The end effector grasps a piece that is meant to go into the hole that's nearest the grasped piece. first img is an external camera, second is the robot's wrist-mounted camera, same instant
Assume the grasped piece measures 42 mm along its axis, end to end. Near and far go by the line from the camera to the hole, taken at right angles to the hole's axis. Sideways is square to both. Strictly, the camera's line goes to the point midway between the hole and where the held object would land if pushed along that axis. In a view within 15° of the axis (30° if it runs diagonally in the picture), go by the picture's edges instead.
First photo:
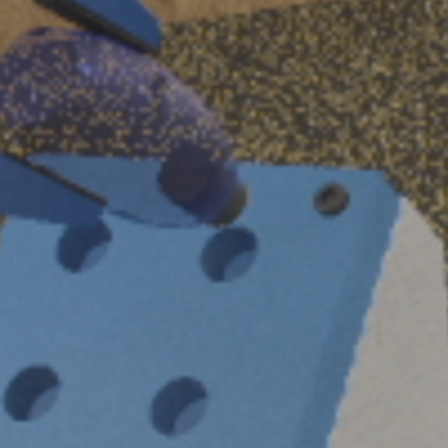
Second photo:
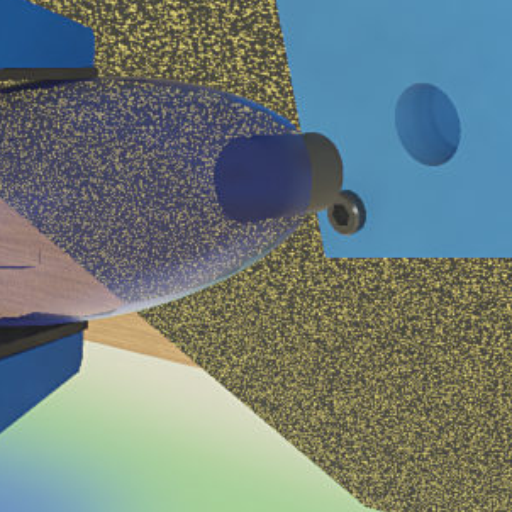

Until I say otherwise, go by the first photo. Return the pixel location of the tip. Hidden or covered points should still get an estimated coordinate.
(222, 200)
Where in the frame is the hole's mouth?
(228, 253)
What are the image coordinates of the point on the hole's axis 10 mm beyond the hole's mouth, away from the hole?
(194, 217)
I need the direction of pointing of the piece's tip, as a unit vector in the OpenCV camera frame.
[0.35, 0.21, 0.92]
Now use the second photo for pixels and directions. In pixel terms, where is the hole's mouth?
(427, 124)
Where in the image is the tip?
(316, 171)
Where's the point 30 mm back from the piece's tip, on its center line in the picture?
(42, 201)
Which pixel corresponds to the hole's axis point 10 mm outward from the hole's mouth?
(363, 146)
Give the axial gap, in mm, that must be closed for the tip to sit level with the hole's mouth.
12.1 mm
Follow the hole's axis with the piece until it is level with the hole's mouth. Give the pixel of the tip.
(395, 143)
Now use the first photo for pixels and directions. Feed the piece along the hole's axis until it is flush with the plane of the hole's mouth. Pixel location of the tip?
(263, 244)
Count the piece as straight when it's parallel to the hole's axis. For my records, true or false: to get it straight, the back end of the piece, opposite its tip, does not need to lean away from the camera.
False
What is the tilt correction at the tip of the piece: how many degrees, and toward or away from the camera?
5° toward the camera
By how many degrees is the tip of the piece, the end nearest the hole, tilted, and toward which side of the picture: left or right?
9° to the right
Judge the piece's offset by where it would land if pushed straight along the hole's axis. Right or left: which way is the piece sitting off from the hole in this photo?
right
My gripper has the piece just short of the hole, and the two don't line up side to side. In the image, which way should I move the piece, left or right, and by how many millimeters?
Left, 4.5 mm
